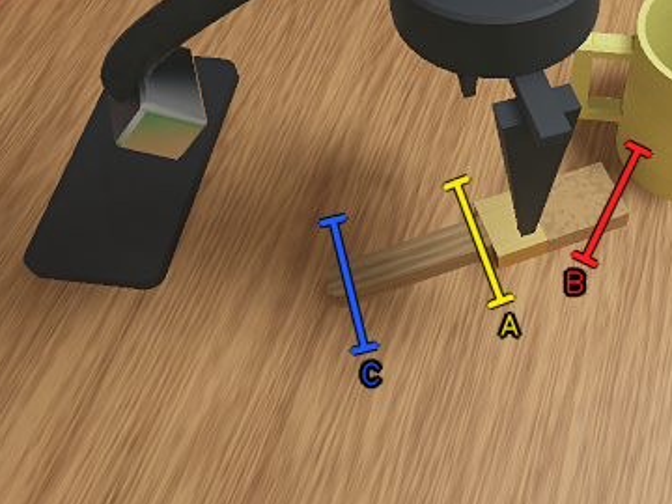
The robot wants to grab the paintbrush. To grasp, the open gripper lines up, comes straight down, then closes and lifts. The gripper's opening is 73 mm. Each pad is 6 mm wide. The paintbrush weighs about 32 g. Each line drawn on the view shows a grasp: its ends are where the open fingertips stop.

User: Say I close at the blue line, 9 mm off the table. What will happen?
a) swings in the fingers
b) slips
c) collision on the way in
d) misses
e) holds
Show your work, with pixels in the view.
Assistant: Open fingertips: [332, 220] and [364, 348]
Way in: clear.
The fingers overlap it by 3 mm from their tips.
Width at the pads: 17 mm
Once gripped, the pads press on it about 5° from head-on.
Weight: about 32 g
Center of mass: [492, 234], 75 mm horizontally from the middle of where it's gripped
The pads can hold that.
Answer: e
